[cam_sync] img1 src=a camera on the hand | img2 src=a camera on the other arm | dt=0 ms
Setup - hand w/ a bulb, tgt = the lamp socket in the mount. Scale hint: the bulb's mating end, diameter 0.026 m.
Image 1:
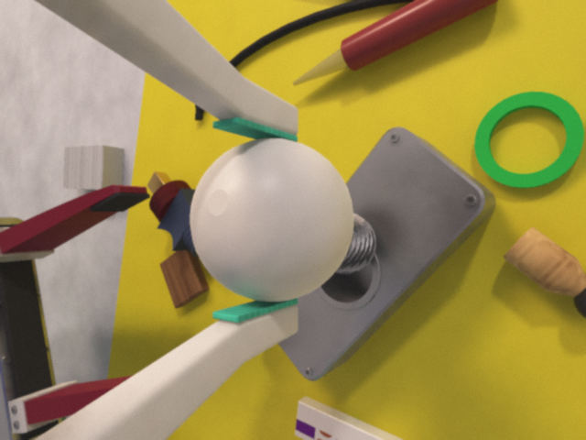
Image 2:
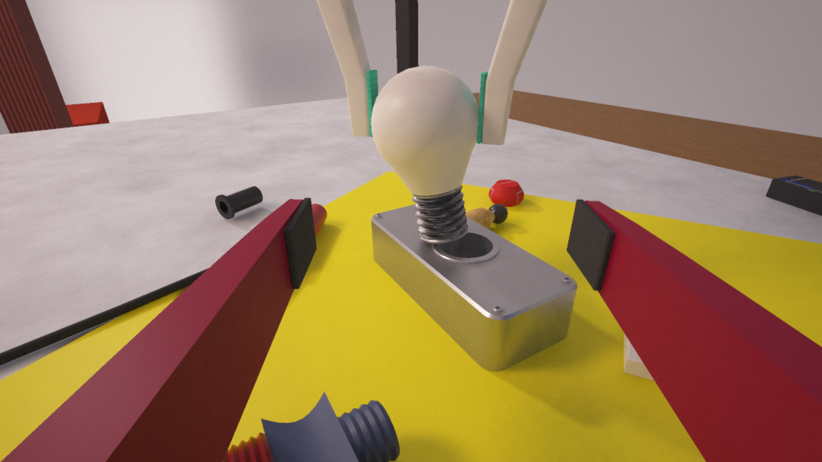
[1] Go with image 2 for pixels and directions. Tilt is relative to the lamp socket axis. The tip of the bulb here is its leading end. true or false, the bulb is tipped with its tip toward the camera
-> true
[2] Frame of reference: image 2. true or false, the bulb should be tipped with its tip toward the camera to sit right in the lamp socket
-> false
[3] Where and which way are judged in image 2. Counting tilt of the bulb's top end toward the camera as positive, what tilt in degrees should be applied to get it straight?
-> 3°
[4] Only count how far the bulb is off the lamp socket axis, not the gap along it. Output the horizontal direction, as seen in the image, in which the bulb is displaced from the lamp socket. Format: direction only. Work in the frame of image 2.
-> left
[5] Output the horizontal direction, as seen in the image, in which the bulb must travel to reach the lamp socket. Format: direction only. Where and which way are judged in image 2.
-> right
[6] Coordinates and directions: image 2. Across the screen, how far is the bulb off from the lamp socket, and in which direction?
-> 11 mm to the left
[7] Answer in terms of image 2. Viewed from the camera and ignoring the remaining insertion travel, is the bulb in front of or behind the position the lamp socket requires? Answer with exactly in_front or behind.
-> behind
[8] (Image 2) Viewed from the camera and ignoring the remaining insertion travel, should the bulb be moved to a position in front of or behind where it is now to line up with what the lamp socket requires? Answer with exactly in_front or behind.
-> in_front
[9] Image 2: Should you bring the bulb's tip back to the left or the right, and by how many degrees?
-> The left, 10°
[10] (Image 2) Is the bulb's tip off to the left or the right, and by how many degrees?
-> The right, 10°
